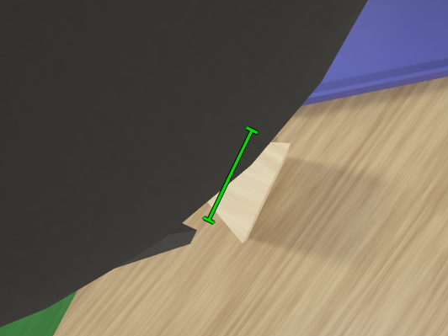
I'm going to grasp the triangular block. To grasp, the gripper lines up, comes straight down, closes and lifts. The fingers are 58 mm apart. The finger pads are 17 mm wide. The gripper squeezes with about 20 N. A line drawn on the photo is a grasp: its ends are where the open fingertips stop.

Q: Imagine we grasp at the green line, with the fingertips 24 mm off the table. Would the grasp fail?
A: No.
